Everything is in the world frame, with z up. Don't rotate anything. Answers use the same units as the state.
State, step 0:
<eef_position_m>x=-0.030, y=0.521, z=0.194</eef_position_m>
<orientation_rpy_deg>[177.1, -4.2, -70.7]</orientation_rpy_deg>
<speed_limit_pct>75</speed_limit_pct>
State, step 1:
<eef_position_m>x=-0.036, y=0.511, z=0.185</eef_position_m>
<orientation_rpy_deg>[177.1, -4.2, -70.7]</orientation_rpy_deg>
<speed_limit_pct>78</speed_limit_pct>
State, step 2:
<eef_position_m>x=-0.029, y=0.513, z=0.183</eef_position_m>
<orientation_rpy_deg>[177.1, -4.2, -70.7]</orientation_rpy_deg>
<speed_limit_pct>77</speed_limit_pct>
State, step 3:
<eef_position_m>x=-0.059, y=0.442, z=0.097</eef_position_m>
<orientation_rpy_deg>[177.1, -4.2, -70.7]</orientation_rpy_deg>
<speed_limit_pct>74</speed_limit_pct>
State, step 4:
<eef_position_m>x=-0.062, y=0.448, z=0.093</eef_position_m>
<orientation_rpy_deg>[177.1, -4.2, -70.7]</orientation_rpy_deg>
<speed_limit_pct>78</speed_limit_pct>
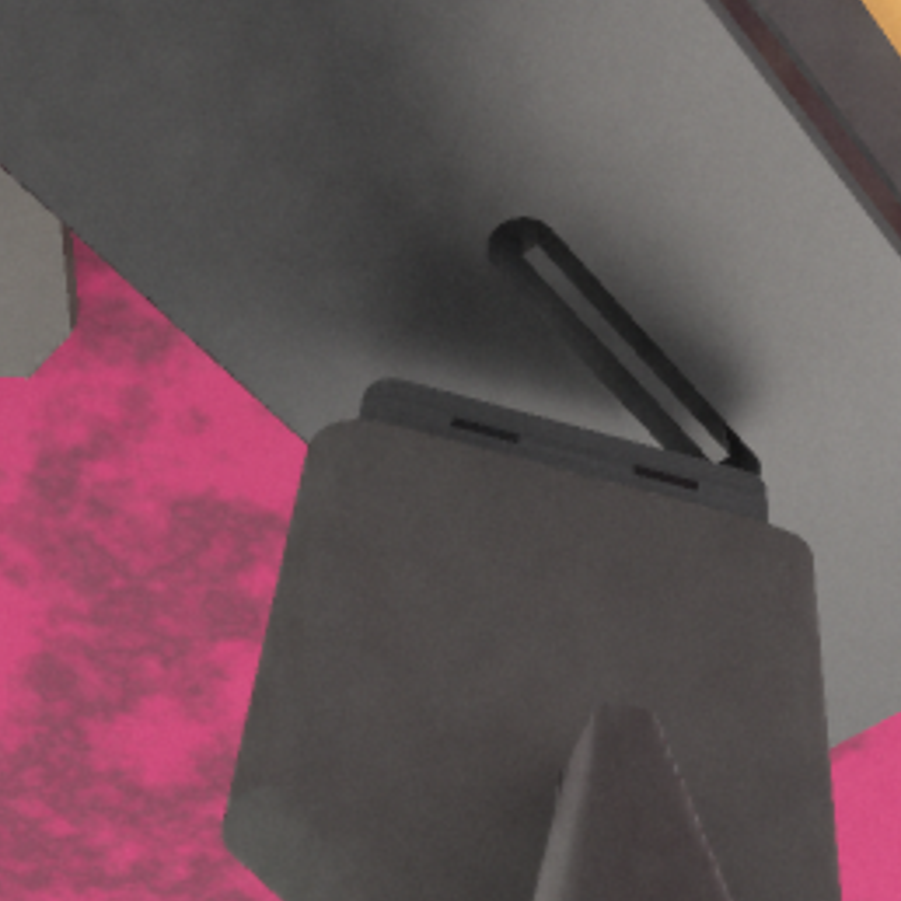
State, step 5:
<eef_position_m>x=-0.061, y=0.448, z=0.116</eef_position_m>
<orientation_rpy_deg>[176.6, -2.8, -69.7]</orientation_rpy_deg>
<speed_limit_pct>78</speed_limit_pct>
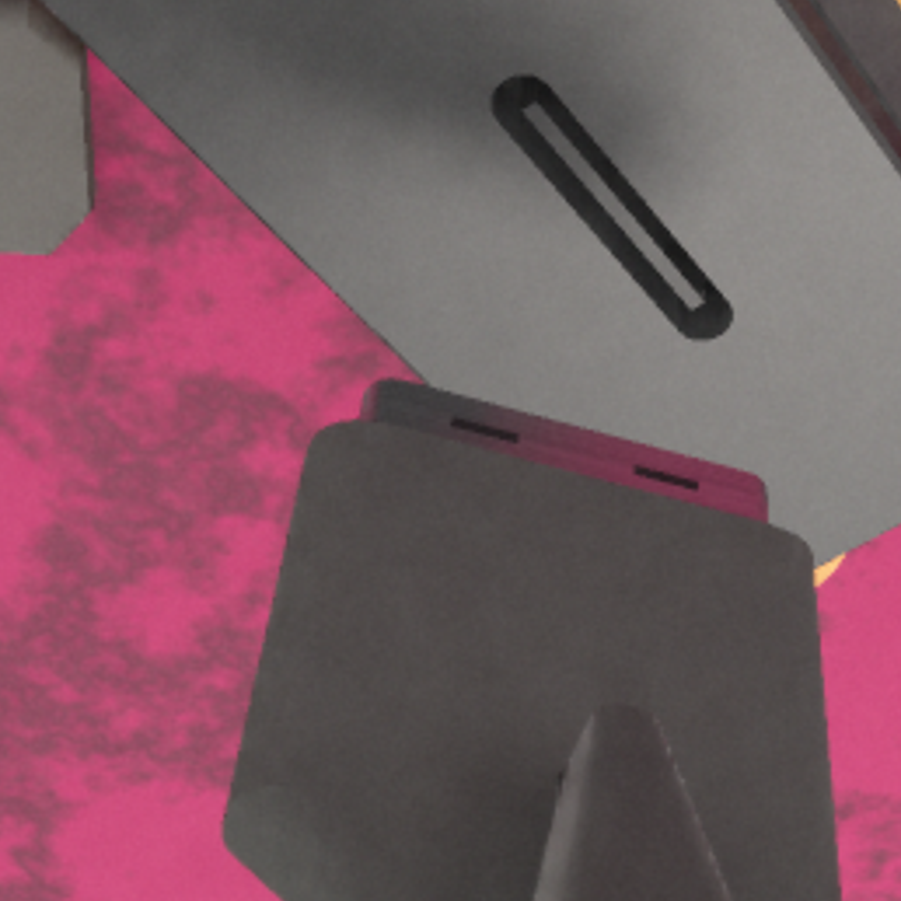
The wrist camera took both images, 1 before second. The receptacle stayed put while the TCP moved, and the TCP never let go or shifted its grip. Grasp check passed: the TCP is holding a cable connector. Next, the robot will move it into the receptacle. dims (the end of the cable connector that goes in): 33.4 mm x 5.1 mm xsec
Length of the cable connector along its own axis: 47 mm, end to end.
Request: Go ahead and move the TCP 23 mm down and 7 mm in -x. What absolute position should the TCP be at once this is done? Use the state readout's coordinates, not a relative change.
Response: x=-0.068, y=0.448, z=0.093
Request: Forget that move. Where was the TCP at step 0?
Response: x=-0.030, y=0.521, z=0.194
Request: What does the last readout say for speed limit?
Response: 78%
